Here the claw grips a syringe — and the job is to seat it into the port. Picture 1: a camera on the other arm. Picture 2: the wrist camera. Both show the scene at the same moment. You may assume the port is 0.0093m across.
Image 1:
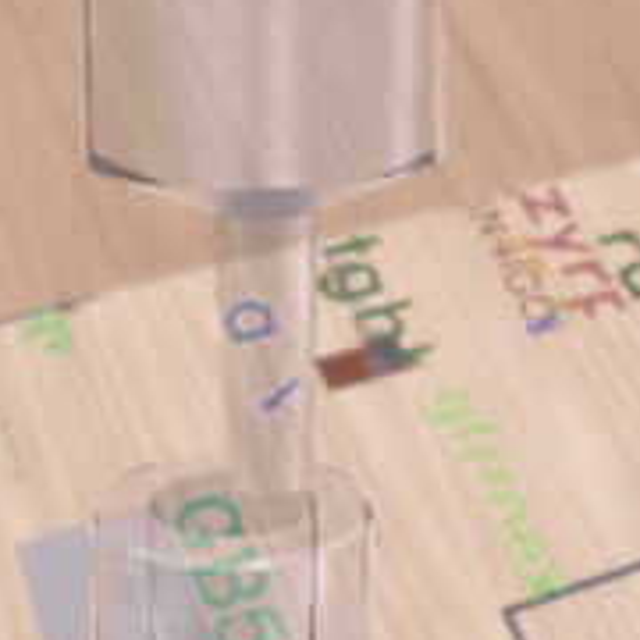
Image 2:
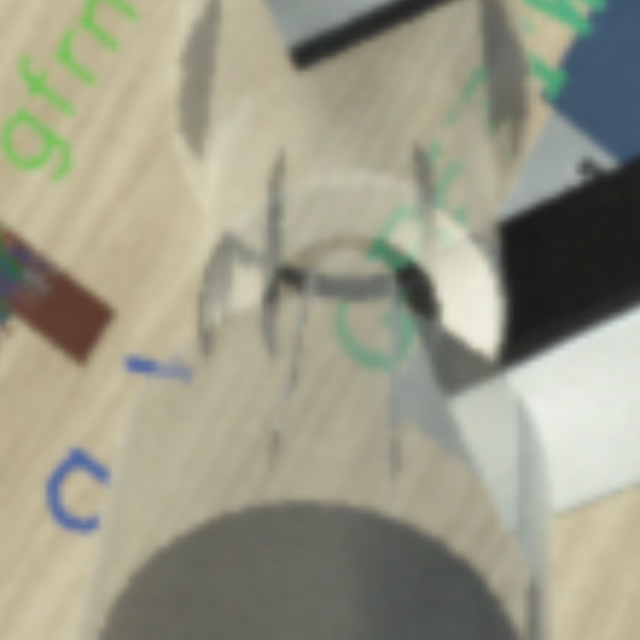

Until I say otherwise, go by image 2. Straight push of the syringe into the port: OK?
No. Swing the syringe's rear end 3° to the right and 2° nearer to the camera, pivoting on its leading end. Move the syringe 2 mm further from the camera. Then guide it straight in.
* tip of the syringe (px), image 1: [270, 479]
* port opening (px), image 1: [233, 502]
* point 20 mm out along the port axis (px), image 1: [232, 153]
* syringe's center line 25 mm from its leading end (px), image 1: [262, 32]
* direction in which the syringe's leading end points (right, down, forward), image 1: [0.02, 1.00, 0.03]
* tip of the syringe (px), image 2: [350, 292]
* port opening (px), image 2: [351, 319]
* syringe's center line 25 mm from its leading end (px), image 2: [322, 583]
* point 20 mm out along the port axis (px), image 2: [349, 527]
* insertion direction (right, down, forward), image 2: [-0.01, -0.22, 0.98]
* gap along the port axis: 2 mm
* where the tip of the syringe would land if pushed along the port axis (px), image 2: [351, 277]
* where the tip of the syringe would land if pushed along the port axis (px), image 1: [270, 509]

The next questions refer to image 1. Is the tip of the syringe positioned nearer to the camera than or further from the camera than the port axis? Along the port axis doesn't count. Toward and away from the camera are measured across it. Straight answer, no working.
nearer

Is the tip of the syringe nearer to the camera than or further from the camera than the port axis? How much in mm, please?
nearer, 1 mm
